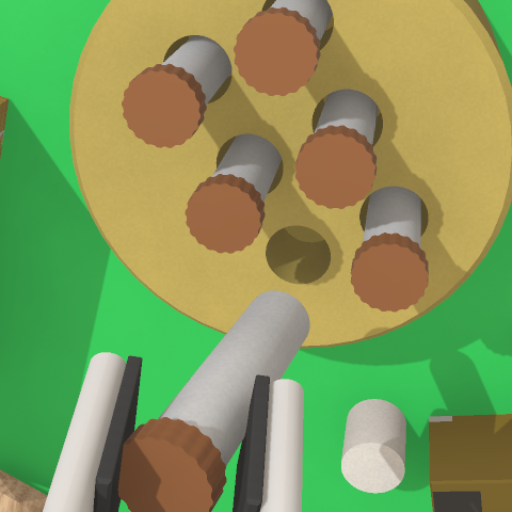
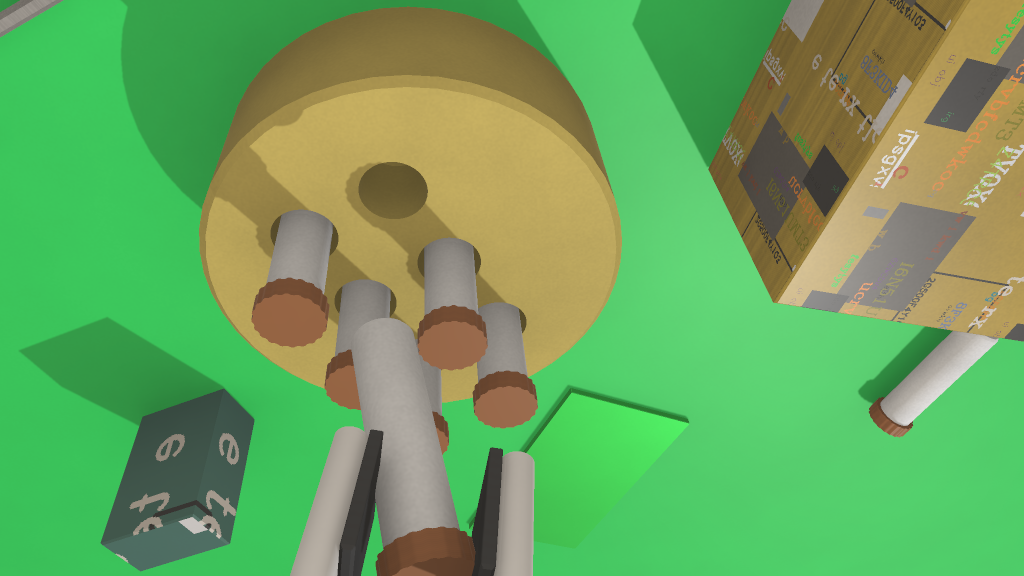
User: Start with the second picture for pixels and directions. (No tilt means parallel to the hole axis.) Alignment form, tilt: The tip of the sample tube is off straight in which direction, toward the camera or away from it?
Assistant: The tip is off straight by 2° toward the camera.
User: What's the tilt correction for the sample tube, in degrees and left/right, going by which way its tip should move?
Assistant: 10° right
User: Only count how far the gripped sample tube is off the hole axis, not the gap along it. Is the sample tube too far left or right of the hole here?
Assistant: left
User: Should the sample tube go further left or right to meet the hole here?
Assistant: right
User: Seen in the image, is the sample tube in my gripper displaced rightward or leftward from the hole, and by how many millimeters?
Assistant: Leftward, 1 mm
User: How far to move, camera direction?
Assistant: 7 mm toward the camera.
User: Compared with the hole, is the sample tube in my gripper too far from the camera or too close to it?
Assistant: It's too far from the camera.
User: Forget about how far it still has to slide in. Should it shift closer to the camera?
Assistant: Yes
